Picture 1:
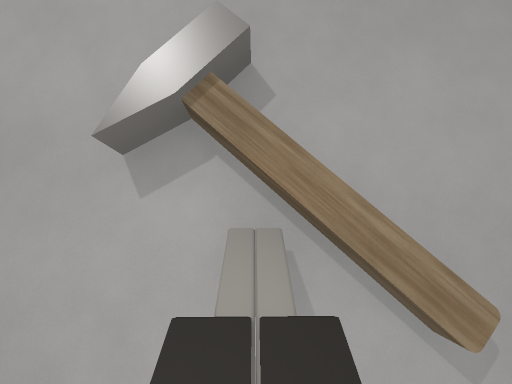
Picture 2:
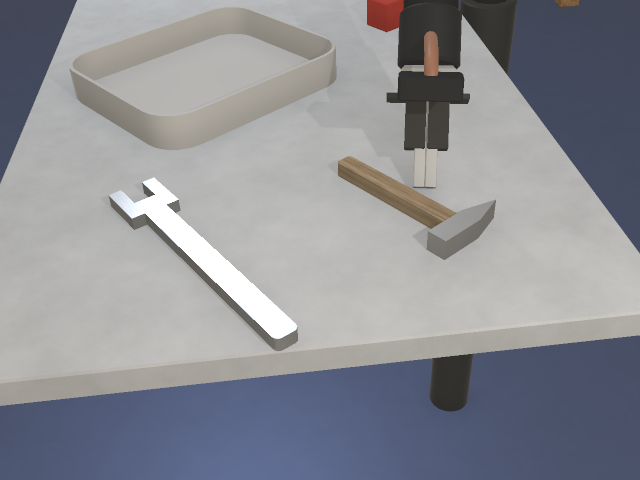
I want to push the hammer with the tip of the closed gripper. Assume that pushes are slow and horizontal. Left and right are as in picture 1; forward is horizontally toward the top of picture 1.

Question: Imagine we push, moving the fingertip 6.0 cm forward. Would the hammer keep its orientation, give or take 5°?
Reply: No
